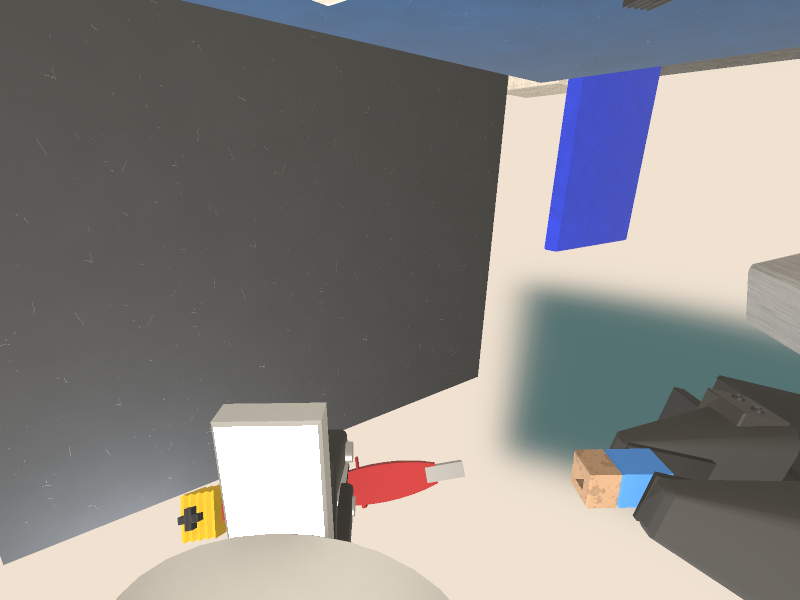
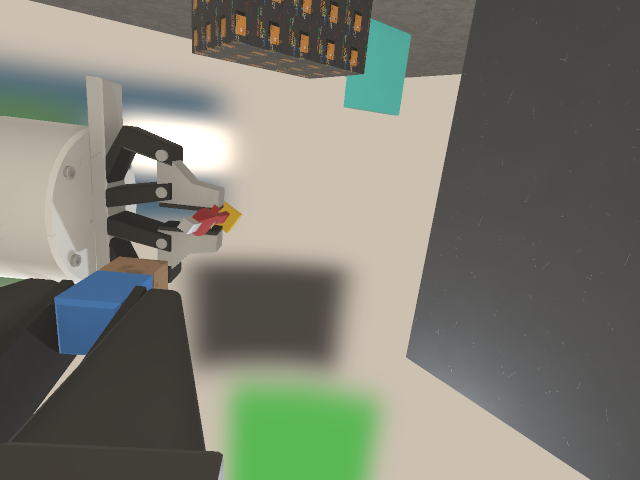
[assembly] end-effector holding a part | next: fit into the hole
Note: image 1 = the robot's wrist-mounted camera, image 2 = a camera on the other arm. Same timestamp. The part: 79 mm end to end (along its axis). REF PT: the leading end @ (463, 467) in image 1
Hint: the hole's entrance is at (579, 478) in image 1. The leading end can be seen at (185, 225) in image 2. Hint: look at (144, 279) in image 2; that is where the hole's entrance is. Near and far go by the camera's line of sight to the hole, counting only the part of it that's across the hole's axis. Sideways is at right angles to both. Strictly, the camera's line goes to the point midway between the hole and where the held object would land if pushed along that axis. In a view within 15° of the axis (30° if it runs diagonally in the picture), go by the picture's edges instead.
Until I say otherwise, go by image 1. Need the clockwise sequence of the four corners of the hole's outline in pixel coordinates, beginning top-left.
(577, 466), (584, 477), (582, 490), (575, 479)
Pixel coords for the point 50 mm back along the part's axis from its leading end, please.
(291, 497)
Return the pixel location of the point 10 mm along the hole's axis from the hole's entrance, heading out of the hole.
(546, 478)
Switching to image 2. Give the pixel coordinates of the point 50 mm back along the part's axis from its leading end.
(216, 218)
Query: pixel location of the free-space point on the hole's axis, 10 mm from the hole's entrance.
(160, 265)
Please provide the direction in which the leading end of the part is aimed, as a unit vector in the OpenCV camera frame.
[0.09, 0.11, -0.99]
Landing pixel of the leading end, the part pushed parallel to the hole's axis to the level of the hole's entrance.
(139, 259)
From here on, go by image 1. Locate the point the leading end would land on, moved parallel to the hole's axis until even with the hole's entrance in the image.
(583, 465)
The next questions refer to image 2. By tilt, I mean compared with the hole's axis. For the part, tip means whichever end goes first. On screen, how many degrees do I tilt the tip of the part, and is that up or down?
6°, down
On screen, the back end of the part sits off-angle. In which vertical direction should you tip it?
Up
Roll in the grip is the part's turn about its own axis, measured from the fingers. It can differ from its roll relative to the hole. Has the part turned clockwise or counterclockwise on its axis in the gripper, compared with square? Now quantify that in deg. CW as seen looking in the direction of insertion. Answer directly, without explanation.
counterclockwise, 31°
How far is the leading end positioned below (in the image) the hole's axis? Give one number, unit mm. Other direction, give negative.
-4.5
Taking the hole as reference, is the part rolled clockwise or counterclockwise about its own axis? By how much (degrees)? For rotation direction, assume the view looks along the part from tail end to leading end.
counterclockwise, 31°
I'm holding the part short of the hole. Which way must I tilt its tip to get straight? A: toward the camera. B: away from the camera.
B
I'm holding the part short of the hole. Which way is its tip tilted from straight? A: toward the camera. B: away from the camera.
A
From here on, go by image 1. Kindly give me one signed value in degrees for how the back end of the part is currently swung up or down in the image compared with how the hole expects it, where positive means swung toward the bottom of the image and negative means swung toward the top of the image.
+8°
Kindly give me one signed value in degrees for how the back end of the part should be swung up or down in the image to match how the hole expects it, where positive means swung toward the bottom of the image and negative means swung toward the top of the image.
-8°
